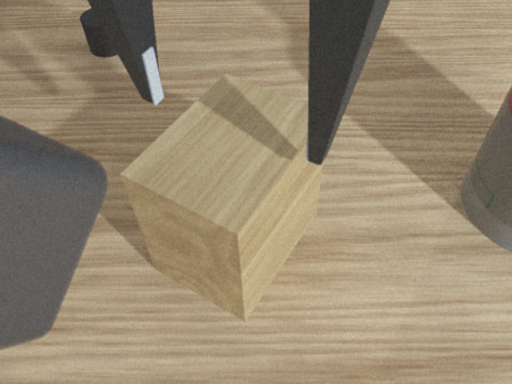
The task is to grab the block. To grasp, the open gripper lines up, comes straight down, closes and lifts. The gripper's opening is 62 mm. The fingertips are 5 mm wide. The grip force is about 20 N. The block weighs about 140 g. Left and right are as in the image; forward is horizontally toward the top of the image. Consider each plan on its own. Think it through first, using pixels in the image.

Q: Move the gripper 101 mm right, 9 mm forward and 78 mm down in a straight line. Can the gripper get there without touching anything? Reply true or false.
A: Path of the gripper's tip: (229, 127) to (440, 226)
Height above the table: 75 mm to -3 mm
After 13 mm, a finger hits the block at (186, 118).
Answer: false

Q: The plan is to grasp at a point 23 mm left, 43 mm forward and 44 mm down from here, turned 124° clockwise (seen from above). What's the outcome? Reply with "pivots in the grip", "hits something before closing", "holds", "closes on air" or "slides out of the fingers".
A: Open fingertips: (131, 155) and (247, 113)
Their height above the table: 31 mm
Way in: clear.
Between the pads: nothing. They close 7 mm to the side of it.
Answer: closes on air

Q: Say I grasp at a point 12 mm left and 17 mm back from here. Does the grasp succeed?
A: Open fingertips: (120, 133) and (272, 196)
Their height above the table: 75 mm
Way in: clear.
Between the pads: nothing. They close 7 mm short of it.
Answer: No

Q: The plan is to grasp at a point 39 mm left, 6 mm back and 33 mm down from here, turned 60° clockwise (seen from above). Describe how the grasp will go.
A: Open fingertips: (147, 144) and (126, 263)
Their height above the table: 42 mm
Way in: clear.
The fingers overlap it by 26 mm from their tips.
They meet a corner or a slope.
That's too steep for friction to hold.
Answer: It slips out as the fingers close.

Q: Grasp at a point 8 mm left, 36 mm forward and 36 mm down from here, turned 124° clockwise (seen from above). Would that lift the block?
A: Open fingertips: (158, 153) and (277, 109)
Their height above the table: 40 mm
Way in: clear.
The fingers overlap it by 28 mm from their tips.
They meet a corner or a slope.
That's too steep for friction to hold.
Answer: No.

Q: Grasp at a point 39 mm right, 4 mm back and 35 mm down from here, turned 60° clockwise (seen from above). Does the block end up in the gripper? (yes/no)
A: Open fingertips: (319, 142) and (337, 260)
Their height above the table: 40 mm
Way in: clear.
The fingers overlap it by 28 mm from their tips.
They meet a corner or a slope.
That's too steep for friction to hold.
Answer: no
